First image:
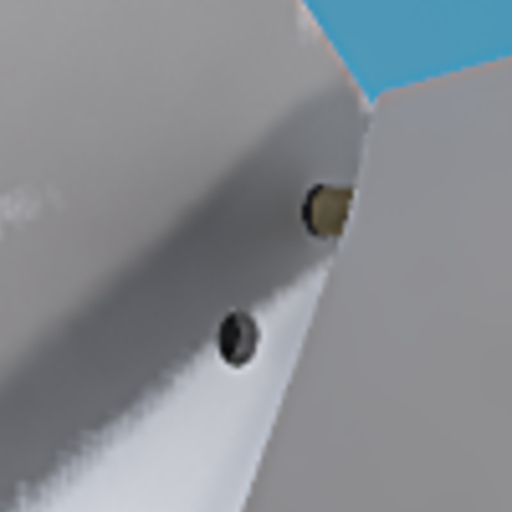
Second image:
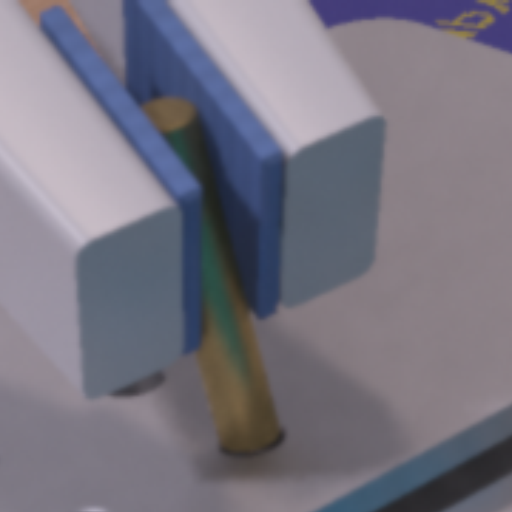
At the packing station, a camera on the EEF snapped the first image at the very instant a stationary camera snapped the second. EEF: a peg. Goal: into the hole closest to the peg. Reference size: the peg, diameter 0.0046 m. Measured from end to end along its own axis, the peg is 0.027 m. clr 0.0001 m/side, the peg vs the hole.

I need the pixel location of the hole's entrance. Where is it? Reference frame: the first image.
[322, 211]

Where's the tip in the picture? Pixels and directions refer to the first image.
[324, 211]

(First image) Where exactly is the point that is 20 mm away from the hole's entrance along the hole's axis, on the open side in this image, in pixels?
[492, 216]

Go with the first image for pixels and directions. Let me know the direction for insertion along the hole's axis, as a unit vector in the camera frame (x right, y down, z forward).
[-0.81, -0.02, 0.59]

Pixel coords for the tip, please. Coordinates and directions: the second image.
[250, 436]

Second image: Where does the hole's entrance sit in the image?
[252, 439]

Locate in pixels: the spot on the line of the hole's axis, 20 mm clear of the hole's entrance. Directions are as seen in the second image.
[194, 192]

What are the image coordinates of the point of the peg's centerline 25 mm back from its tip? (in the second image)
[169, 138]

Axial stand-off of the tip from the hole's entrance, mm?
0.3 mm

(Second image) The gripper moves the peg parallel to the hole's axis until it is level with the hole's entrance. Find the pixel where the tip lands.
[251, 439]

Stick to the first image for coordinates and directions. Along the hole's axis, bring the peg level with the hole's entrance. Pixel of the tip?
[322, 211]

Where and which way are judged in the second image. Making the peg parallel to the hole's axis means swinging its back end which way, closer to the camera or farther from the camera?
farther

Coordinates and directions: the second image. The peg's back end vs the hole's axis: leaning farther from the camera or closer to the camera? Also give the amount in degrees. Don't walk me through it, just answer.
closer, 4.8°

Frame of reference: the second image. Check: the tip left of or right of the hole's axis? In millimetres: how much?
left, 0.1 mm

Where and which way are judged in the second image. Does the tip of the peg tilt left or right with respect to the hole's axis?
right
